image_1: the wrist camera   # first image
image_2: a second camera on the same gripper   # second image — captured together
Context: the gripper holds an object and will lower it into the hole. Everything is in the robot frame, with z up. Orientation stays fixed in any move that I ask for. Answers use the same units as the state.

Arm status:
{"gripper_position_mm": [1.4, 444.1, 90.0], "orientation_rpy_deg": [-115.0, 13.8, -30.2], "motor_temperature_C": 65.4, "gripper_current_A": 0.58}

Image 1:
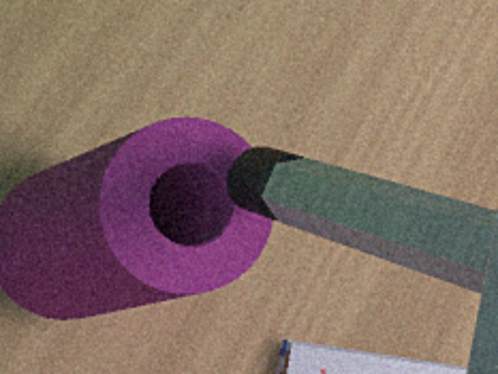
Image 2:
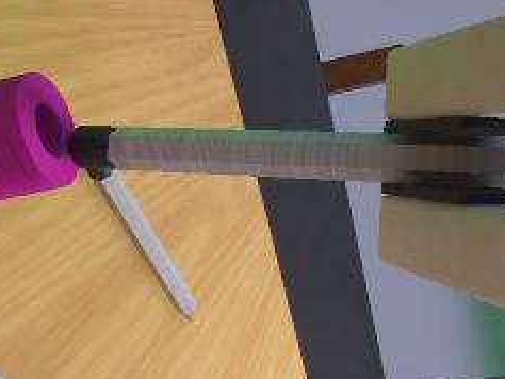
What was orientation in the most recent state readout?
[-115.0, 13.8, -30.2]
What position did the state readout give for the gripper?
[1.4, 444.1, 90.0]
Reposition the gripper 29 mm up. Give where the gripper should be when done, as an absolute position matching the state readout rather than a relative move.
[1.4, 444.1, 119.0]
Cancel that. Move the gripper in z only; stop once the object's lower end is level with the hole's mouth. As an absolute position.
[1.4, 444.1, 89.0]
